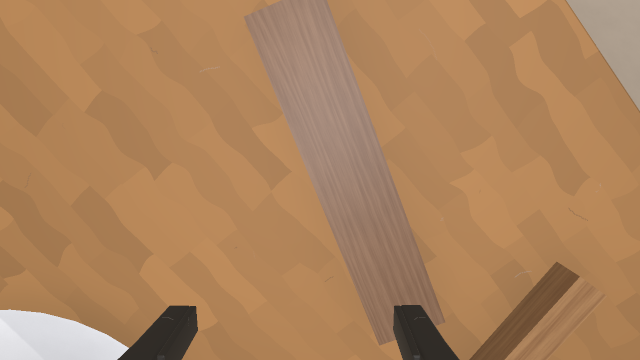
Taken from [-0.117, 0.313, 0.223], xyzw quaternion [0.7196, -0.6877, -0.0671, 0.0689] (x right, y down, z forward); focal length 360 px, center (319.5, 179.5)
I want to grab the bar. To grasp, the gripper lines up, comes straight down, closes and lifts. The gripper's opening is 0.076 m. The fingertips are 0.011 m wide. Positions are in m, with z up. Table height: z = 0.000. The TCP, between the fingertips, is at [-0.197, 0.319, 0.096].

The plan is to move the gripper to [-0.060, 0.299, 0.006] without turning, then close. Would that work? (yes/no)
no

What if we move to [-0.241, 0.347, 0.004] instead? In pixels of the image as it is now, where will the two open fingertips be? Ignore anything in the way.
[202, 298] and [317, 298]

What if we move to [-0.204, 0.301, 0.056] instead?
[261, 286] and [412, 286]
